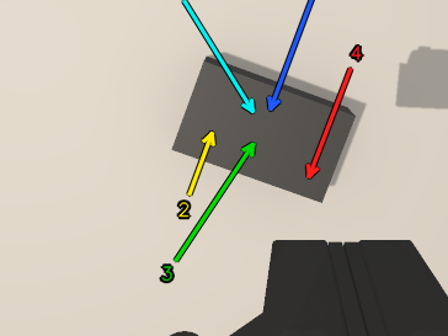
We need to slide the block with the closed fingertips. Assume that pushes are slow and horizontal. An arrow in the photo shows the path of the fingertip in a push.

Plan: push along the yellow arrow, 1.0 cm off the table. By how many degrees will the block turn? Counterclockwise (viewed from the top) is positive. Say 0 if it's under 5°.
-19

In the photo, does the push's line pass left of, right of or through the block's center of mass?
Left of it

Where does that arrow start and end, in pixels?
From (189, 194) to (211, 133)
